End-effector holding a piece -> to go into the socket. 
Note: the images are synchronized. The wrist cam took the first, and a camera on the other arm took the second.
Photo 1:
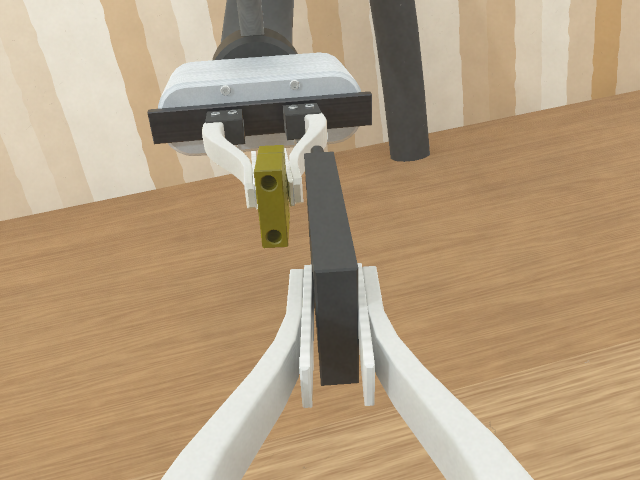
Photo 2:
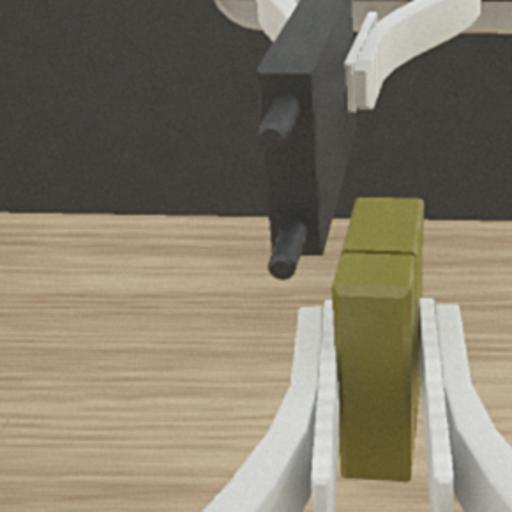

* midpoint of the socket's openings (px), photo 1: [271, 210]

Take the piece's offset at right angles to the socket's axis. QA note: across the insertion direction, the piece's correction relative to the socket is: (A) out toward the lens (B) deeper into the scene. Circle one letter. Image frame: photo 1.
B
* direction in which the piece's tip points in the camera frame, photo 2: [-0.09, 0.49, -0.87]
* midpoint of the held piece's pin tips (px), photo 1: [318, 180]
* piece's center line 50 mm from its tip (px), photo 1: [330, 268]

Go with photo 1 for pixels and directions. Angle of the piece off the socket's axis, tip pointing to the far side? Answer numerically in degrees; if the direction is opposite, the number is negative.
-1
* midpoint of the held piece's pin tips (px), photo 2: [276, 207]
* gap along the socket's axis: 3 mm
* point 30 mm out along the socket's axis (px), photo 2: [406, 198]
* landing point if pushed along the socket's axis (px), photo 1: [318, 177]
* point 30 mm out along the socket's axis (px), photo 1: [266, 258]
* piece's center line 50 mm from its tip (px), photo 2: [320, 93]

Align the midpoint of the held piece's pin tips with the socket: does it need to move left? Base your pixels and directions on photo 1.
yes

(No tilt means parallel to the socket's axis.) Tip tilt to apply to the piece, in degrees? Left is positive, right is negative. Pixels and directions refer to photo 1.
-2°

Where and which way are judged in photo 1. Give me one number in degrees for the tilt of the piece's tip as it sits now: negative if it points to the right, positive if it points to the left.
+2°

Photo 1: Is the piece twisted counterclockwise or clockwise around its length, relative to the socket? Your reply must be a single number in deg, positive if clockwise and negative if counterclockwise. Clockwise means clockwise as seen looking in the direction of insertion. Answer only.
0
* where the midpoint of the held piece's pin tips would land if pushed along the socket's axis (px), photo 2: [272, 215]
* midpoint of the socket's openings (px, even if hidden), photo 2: [390, 290]

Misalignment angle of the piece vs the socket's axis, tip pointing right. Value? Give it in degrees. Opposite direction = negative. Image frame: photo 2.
+1

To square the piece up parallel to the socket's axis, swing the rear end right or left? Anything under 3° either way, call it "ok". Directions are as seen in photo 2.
ok
